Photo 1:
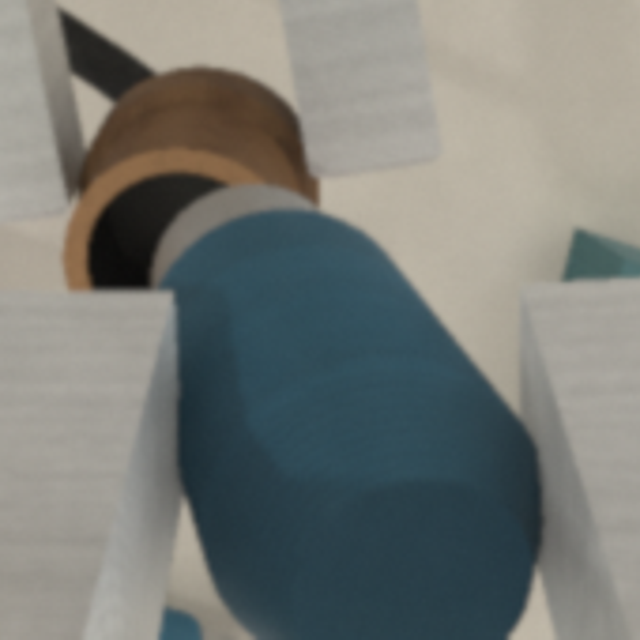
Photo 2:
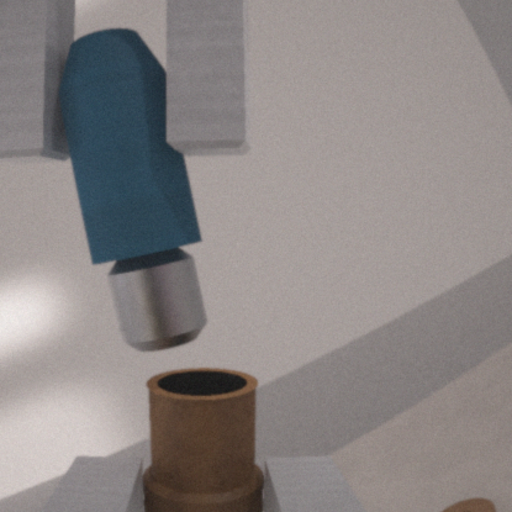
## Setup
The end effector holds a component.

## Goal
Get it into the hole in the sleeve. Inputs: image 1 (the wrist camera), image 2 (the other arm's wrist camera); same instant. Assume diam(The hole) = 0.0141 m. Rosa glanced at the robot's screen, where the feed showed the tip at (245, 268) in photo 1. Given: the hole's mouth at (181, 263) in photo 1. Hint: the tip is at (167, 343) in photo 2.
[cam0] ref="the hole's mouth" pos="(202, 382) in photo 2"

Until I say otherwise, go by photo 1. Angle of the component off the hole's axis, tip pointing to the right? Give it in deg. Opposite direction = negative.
-11.2
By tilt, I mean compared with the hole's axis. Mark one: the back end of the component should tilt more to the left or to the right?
left
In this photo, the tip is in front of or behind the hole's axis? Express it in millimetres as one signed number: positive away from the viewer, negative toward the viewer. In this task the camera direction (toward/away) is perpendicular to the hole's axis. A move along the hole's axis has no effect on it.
-2.8
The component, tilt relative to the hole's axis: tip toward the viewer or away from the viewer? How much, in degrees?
away, 2.8°
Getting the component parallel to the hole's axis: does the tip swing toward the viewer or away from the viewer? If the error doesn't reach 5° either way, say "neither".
neither
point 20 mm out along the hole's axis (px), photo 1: (155, 363)
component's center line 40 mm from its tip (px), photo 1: (376, 518)
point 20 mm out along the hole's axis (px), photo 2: (200, 254)
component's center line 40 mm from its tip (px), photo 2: (112, 86)
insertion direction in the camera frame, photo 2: [0.01, 1.00, 0.08]
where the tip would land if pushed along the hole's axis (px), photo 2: (168, 384)
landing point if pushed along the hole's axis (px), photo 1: (250, 240)
